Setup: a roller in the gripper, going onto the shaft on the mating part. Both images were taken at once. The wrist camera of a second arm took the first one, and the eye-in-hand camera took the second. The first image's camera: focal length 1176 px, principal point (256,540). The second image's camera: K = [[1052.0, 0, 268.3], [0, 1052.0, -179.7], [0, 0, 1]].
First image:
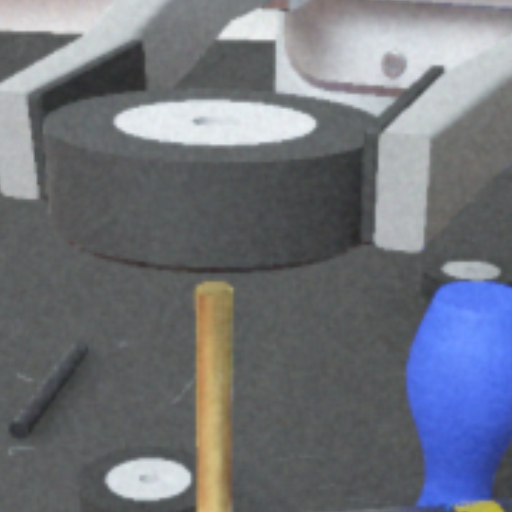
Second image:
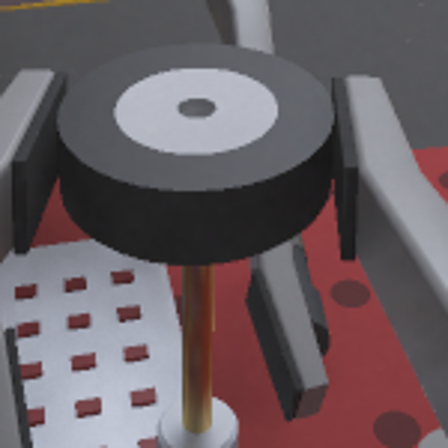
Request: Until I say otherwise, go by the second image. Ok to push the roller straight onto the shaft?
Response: Yes. It's lined up and straight, so guide it straight on.
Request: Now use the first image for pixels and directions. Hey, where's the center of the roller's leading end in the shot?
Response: (215,223)
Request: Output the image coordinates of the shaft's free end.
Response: (214,286)
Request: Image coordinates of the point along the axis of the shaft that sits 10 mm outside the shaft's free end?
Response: (214,190)
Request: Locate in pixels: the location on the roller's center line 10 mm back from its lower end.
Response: (215,121)
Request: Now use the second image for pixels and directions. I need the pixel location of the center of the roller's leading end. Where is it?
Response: (196,179)
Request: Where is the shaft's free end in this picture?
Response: (197,226)
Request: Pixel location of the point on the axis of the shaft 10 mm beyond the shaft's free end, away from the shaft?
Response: (197,155)
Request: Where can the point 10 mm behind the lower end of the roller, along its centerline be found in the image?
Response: (196,108)
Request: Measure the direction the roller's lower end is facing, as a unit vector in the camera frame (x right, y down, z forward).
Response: [-0.02, 0.96, 0.27]
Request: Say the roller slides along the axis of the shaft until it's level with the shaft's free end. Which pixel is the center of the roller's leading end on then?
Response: (196,226)
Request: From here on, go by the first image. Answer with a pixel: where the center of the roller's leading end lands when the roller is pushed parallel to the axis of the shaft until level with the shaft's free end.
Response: (215,286)
